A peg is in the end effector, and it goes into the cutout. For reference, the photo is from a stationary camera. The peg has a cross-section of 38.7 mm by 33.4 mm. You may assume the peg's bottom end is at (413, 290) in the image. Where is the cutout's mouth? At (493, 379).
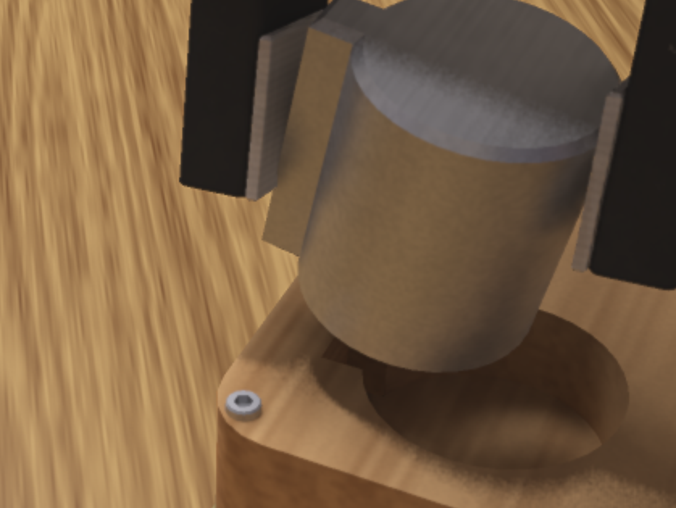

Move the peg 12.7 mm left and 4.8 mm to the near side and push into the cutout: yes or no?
No. That move goes the wrong way. Tilt the peg's tail end 9 degrees left and 5 degrees to the far side, pivoting on its bottom. Shift the peg 12.7 mm right and 4.8 mm to the near side. Then slide it straight in.
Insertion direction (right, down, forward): [0.05, 0.73, 0.69]
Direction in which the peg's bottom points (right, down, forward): [-0.07, 0.63, 0.77]
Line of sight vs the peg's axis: 48 degrees
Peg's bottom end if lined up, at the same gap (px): (504, 322)
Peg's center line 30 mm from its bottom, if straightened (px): (438, 100)
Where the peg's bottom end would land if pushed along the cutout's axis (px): (406, 346)
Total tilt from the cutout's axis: 10 degrees
